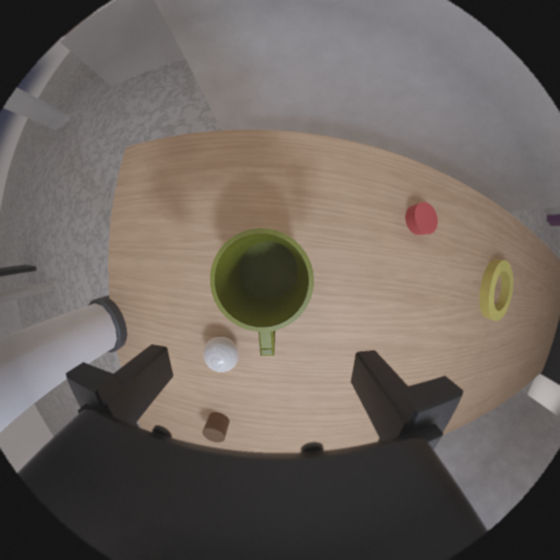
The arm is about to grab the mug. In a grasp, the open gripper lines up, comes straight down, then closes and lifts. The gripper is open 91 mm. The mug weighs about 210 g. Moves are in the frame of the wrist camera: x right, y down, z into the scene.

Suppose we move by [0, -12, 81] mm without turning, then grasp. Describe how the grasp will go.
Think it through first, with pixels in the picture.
Open fingertips: [216, 314] and [321, 316]
Their height above the table: 67 mm
Way in: clear.
The fingers overlap it by 29 mm from their tips.
Width at the pads: 49 mm
Once gripped, the pads press on it head-on.
Weight: about 210 g
Center of mass: [266, 280], 26 mm horizontally from the middle of where it's gripped
The pads can hold that.
Answer: It's held firmly, and lifts cleanly.
